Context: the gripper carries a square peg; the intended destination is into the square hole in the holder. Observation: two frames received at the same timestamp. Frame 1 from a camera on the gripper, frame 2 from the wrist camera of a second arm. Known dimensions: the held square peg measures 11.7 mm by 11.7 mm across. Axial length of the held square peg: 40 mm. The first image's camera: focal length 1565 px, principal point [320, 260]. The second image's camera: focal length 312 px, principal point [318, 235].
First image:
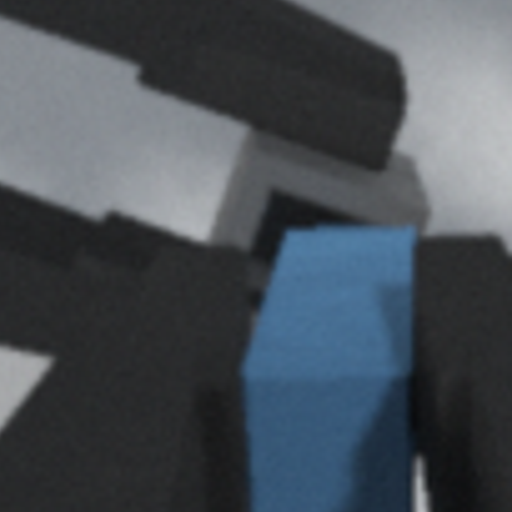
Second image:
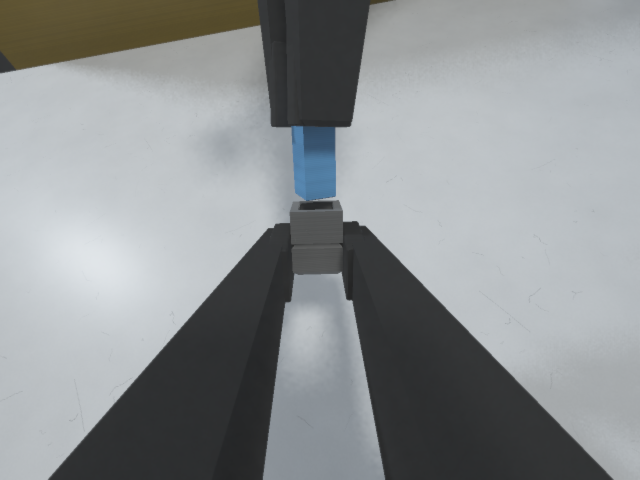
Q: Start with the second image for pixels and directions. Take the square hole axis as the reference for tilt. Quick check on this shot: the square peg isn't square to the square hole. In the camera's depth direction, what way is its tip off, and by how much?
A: Away from the camera, 5°
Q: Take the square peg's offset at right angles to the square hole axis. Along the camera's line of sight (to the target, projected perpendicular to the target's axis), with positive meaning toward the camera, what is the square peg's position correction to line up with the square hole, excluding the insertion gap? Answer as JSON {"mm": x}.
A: {"mm": 4}
